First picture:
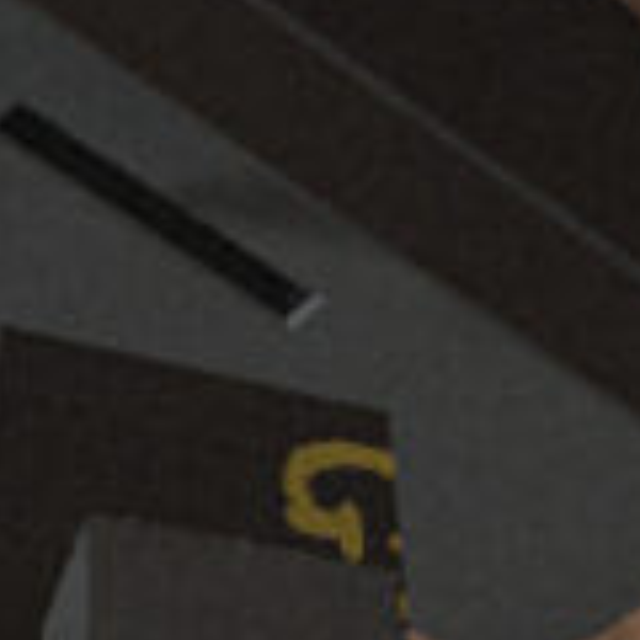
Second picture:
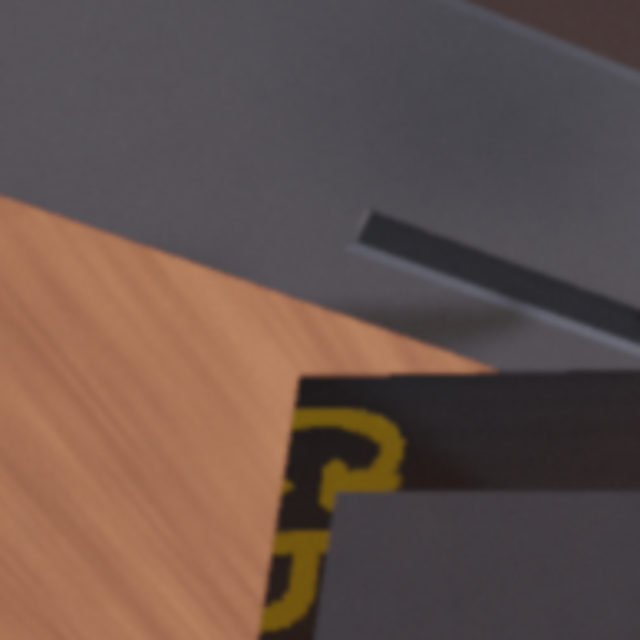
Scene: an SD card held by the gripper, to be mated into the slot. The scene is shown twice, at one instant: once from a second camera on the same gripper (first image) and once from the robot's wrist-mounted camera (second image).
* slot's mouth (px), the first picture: (158, 219)
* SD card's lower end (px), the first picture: (191, 377)
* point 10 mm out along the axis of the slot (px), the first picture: (158, 333)
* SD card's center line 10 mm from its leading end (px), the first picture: (191, 510)
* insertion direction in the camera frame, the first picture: [0.00, -0.54, 0.84]
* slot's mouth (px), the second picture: (526, 290)
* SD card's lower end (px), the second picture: (491, 382)
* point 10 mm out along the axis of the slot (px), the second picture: (530, 381)
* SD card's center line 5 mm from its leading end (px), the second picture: (493, 436)
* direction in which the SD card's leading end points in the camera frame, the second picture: [-0.03, -0.49, 0.87]
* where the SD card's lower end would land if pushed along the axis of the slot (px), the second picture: (491, 276)
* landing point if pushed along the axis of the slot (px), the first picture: (189, 242)
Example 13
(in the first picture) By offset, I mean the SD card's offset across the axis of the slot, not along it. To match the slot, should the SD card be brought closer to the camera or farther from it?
Closer
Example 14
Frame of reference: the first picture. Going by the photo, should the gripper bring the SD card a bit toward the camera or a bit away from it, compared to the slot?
A bit toward the camera, 2 mm.
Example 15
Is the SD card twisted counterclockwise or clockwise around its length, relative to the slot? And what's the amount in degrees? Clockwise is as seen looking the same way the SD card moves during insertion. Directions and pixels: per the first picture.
counterclockwise, 24°
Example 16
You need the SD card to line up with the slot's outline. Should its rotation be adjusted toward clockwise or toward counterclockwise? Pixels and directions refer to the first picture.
It should be adjusted toward clockwise.
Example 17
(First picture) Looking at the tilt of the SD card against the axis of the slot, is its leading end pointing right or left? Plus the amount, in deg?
right, 1°
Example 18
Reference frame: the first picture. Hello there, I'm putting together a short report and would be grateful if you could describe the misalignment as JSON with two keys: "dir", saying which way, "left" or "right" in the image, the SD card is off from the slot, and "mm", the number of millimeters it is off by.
{"dir": "right", "mm": 2}
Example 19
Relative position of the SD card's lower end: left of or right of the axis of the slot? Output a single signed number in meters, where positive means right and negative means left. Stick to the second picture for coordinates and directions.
-0.002
